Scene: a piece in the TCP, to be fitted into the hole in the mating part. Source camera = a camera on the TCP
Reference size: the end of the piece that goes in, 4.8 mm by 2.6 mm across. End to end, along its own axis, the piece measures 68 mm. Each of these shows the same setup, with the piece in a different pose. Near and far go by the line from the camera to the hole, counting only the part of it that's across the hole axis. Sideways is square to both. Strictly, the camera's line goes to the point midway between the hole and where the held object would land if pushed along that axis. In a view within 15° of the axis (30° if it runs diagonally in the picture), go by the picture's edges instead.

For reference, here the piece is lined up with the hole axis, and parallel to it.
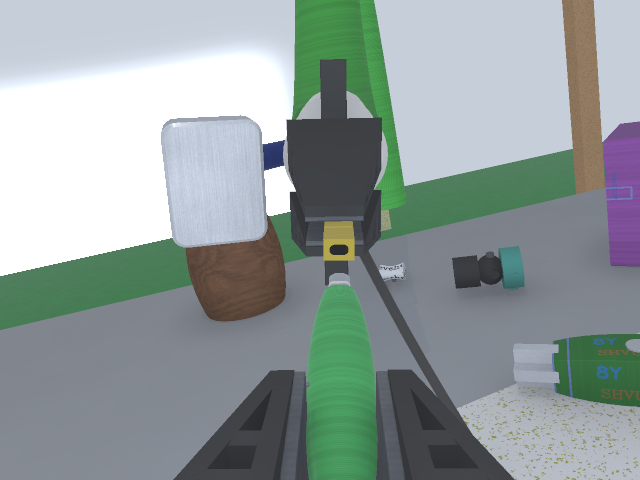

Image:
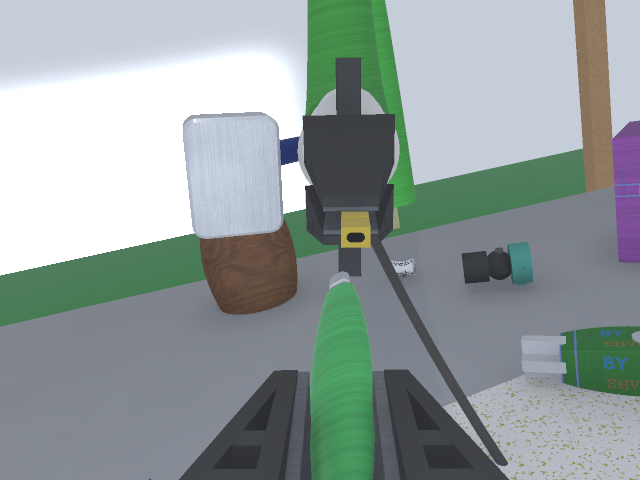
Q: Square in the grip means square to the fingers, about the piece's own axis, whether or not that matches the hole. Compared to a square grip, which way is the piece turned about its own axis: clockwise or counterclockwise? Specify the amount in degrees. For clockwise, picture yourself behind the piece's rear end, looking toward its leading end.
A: Counterclockwise, 29 degrees

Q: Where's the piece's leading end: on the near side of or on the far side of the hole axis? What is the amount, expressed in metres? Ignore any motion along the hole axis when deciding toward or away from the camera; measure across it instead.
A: 0.000 m

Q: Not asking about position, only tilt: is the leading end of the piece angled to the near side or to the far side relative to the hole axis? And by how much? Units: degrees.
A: 0 degrees

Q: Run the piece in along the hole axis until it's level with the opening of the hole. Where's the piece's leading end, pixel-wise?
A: (340, 239)

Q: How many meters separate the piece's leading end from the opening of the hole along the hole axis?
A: 0.027 m

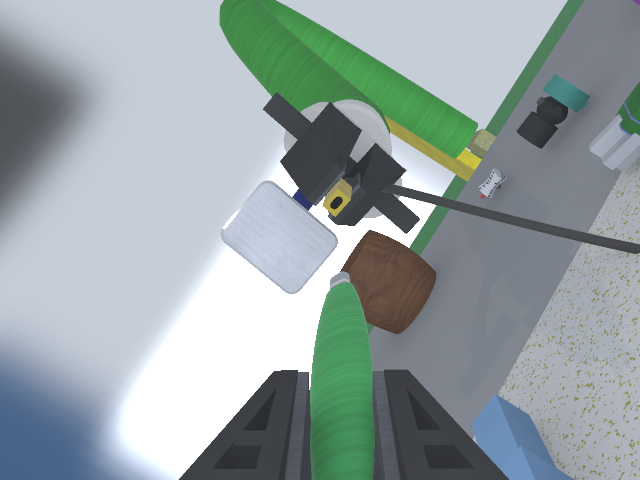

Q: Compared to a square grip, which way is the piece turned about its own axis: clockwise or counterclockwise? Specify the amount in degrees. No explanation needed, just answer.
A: Counterclockwise, 29 degrees

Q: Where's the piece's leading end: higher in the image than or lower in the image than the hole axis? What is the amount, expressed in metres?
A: Lower, 0.003 m

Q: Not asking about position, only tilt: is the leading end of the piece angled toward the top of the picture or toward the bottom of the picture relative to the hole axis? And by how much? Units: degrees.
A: Up, 2 degrees

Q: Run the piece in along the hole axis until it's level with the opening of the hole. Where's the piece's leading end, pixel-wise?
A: (347, 210)

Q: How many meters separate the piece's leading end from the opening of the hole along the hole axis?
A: Can't tell exactly from nearly end-on: about 0.048 to 0.067 m. A side view would settle it.

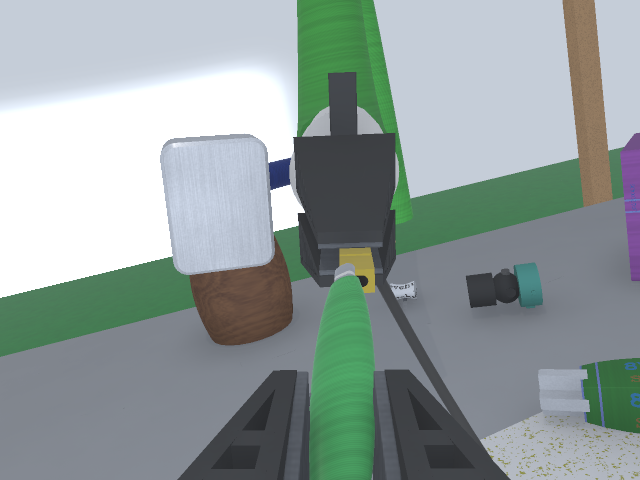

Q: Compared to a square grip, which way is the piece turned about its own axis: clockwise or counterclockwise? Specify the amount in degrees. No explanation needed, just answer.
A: Counterclockwise, 26 degrees

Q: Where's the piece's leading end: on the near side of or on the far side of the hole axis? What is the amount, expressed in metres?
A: Near side, 0.005 m

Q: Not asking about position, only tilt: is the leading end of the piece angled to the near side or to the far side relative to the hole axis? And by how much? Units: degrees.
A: Near side, 4 degrees

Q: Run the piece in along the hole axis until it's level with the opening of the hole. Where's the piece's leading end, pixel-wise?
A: (344, 263)

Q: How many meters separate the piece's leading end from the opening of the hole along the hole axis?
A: 0.003 m

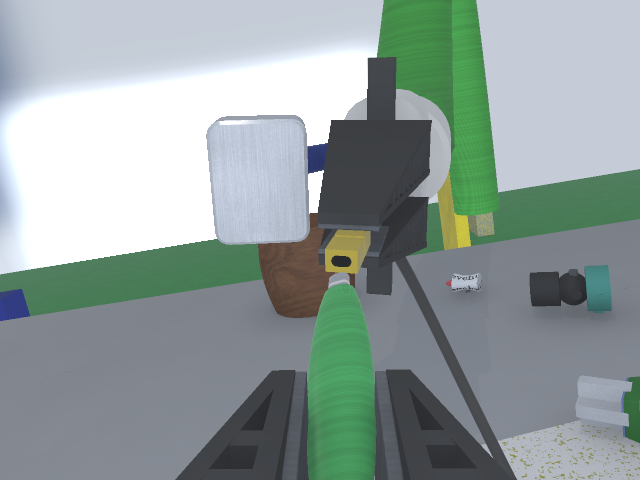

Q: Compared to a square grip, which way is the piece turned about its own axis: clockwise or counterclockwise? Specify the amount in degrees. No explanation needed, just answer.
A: Counterclockwise, 16 degrees

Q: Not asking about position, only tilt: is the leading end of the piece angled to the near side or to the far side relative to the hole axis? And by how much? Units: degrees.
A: Far side, 5 degrees

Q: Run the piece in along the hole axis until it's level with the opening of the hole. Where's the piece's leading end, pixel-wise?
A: (346, 262)

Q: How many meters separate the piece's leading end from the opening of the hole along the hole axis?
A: 0.009 m

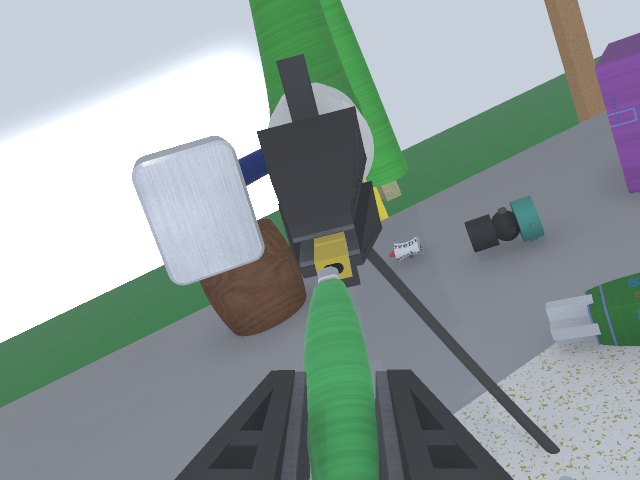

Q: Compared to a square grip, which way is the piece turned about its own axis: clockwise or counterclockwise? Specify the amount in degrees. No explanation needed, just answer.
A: Counterclockwise, 13 degrees

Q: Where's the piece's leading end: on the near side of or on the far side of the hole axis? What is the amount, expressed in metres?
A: Near side, 0.003 m

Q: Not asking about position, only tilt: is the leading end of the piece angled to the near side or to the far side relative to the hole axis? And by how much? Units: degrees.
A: 0 degrees

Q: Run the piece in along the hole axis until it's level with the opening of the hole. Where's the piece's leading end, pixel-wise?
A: (326, 259)

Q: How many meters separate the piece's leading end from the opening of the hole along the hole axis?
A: 0.006 m

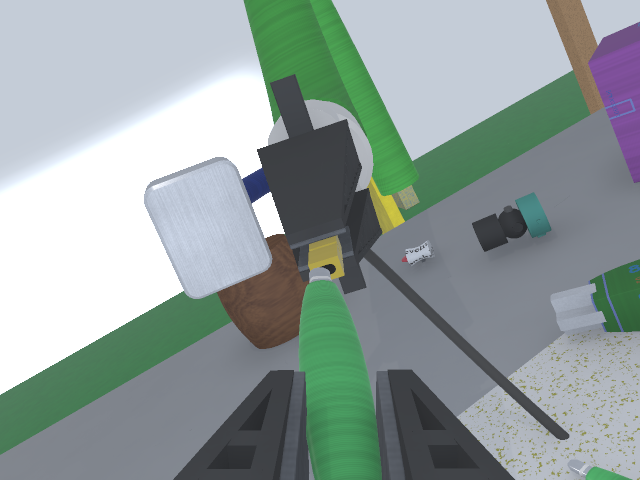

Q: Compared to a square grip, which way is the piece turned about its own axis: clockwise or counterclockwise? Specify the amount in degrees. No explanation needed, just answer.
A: 0 degrees

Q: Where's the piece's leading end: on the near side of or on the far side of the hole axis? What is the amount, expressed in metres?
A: Near side, 0.007 m

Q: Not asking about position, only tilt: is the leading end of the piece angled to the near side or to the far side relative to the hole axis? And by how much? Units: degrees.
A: Near side, 1 degree

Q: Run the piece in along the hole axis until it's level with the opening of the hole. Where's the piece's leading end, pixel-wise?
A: (319, 246)

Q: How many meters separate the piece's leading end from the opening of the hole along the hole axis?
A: 0.017 m
